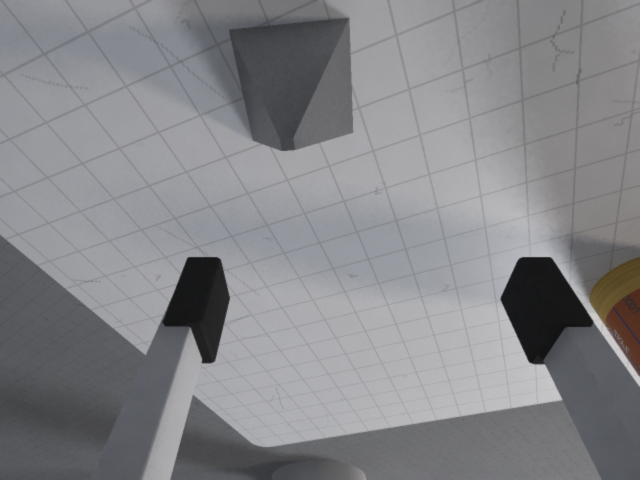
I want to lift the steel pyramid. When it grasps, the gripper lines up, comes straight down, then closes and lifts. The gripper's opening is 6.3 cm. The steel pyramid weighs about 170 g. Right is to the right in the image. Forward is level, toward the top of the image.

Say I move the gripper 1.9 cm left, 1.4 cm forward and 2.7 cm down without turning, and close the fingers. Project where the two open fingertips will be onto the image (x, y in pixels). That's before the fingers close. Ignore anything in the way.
[161, 164] and [409, 164]

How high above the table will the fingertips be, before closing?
4.5 cm

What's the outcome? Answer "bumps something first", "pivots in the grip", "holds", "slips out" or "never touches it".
never touches it

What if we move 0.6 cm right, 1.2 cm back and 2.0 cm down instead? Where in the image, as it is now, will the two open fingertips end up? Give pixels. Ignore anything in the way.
[265, 256] and [488, 256]

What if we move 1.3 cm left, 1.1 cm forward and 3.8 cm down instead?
[199, 151] and [424, 151]

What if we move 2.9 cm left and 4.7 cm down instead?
[162, 171] and [361, 171]
